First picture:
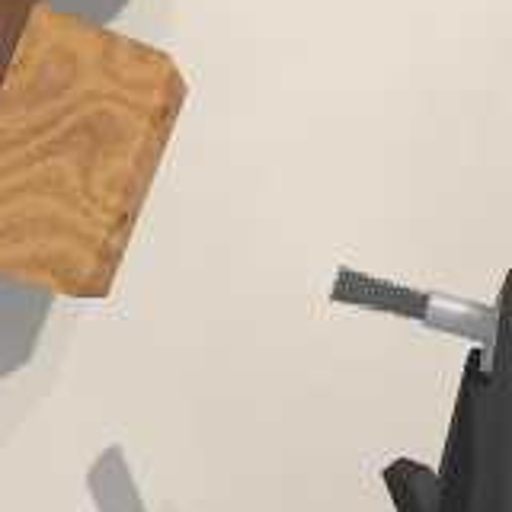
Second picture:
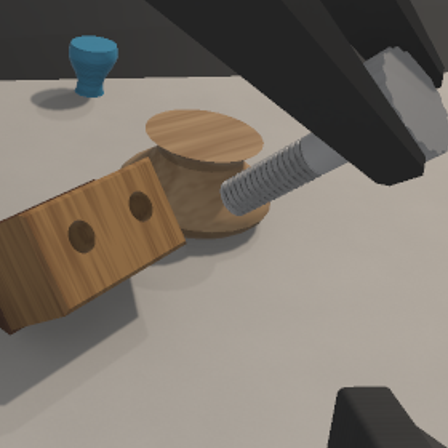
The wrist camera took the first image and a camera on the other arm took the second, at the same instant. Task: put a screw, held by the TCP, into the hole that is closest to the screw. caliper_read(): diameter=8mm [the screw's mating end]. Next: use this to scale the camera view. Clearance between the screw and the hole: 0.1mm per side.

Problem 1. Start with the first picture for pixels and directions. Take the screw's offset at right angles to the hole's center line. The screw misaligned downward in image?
No

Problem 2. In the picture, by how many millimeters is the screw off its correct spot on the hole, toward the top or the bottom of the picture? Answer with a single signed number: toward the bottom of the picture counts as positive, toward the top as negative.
-5.2 mm

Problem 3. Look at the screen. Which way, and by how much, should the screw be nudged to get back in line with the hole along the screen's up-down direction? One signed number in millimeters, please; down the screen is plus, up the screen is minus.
+5.2 mm

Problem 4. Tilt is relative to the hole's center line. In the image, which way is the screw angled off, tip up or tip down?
Tip down

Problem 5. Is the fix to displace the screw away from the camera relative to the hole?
No

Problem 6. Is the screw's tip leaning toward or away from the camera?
It's leaning away from the camera.
